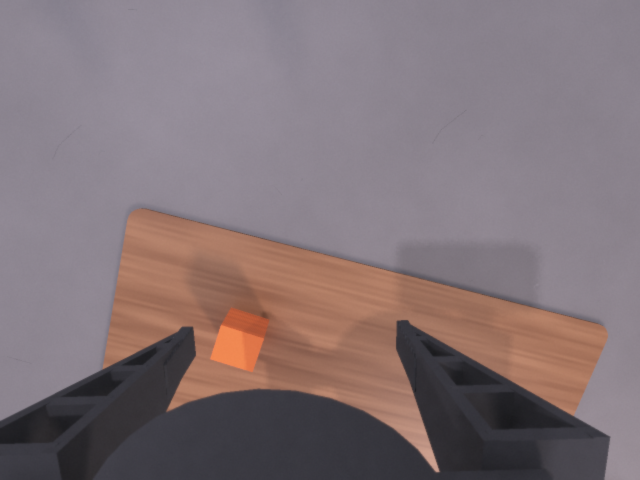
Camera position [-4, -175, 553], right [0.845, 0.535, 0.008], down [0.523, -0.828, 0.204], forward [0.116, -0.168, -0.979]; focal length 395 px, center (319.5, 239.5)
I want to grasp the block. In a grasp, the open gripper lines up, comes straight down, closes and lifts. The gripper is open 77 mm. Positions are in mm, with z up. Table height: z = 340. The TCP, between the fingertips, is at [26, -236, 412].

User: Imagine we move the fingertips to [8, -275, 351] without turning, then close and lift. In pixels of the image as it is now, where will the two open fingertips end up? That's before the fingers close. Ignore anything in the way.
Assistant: [166, 330] and [307, 326]

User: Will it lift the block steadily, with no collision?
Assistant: Yes.

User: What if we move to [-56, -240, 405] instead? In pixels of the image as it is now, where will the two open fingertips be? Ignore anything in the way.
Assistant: [7, 234] and [210, 228]

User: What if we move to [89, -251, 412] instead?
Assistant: [314, 446] and [502, 440]

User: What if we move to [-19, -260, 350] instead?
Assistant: [135, 282] and [279, 278]

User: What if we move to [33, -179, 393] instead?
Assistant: [292, 217] and [480, 212]

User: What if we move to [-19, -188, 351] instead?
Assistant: [199, 166] and [352, 162]

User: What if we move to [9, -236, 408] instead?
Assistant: [162, 315] and [359, 309]

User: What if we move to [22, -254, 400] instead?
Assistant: [175, 356] and [359, 351]

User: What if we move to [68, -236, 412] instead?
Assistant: [290, 394] and [484, 388]
